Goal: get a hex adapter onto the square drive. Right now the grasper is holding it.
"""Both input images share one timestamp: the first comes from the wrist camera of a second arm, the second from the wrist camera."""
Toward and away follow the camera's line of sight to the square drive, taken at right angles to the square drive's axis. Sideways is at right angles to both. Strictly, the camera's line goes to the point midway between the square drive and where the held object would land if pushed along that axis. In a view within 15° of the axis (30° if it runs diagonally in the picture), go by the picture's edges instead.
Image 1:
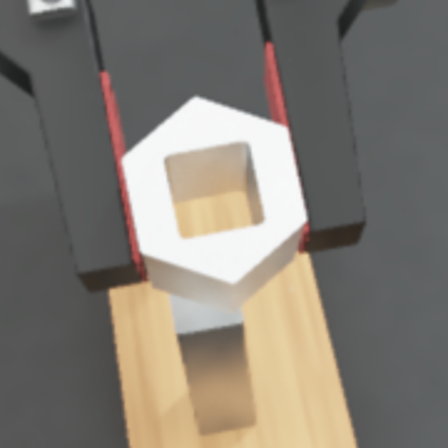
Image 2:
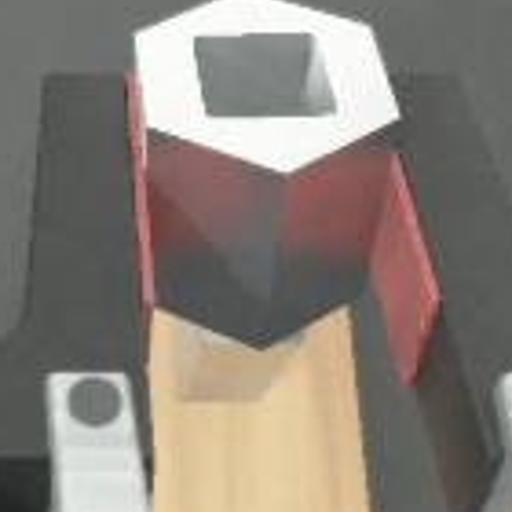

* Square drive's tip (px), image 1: [204, 300]
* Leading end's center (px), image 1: [215, 234]
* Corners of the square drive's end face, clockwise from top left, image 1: [166, 279], [233, 267], [244, 322], [175, 334]
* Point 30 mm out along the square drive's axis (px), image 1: [185, 192]
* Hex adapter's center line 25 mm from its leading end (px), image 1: [214, 192]
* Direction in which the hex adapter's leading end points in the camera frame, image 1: [-0.05, 0.10, 0.99]
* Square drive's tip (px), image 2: [252, 293]
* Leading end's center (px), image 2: [242, 252]
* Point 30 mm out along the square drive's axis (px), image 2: [292, 219]
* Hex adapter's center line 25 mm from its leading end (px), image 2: [261, 85]
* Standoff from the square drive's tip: 18.3 mm
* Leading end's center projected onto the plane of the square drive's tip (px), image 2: [223, 294]
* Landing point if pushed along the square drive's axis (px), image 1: [224, 296]
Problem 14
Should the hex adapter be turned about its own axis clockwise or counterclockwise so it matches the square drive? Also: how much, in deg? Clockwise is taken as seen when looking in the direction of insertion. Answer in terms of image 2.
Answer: Clockwise, 2°
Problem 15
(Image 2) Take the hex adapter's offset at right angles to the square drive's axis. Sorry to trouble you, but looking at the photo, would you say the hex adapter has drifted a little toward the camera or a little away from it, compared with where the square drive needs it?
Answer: toward
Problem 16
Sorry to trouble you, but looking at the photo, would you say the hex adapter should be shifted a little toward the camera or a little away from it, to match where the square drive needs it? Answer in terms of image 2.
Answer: away
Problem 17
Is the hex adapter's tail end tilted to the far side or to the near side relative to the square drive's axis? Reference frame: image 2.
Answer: Far side
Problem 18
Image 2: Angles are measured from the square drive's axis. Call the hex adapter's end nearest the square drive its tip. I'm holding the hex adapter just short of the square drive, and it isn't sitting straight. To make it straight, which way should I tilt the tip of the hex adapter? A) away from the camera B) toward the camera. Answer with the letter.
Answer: A
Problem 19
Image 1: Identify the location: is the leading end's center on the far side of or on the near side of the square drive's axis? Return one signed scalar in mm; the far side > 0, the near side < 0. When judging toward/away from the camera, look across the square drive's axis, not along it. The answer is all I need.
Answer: 0.1
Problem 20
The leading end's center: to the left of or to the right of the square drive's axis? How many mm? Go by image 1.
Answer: Right, 3.7 mm
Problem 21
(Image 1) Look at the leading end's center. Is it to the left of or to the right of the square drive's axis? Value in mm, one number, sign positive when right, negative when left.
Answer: 3.7
